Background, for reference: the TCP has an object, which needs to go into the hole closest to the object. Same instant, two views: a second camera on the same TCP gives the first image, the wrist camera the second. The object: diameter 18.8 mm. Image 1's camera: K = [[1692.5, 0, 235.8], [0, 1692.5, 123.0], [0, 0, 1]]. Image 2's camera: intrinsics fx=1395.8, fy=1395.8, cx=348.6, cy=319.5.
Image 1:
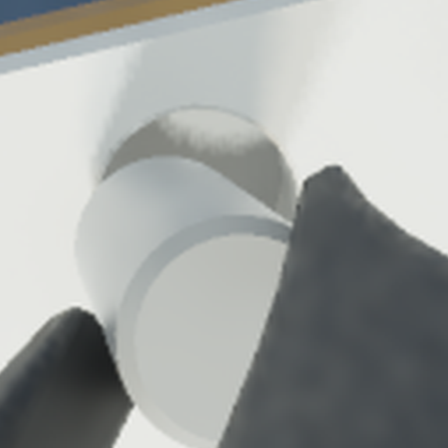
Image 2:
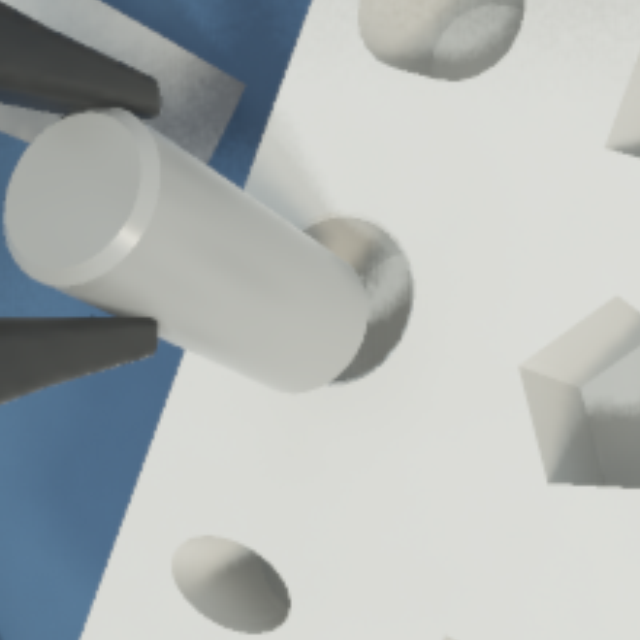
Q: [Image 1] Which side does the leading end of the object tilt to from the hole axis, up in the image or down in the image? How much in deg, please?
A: Down, 3°

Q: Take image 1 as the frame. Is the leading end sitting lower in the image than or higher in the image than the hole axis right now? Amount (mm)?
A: Lower, 2.2 mm

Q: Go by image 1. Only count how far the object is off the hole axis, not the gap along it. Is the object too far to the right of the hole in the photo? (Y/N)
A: N

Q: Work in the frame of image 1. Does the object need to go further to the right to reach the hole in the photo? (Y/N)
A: Y

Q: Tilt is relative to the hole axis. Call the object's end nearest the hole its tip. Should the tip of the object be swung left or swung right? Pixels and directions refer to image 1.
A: It should be swung right.

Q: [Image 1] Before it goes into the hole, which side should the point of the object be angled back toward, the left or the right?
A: It should be angled back toward the right.
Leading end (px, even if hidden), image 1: (163, 244)
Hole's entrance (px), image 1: (198, 211)
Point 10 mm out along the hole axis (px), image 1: (202, 229)
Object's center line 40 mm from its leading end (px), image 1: (222, 317)
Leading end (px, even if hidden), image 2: (305, 323)
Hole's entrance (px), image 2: (333, 298)
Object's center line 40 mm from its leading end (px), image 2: (123, 219)
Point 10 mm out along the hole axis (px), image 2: (296, 284)
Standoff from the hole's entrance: 6.7 mm
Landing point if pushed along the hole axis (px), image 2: (330, 331)
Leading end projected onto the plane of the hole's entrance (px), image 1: (163, 232)
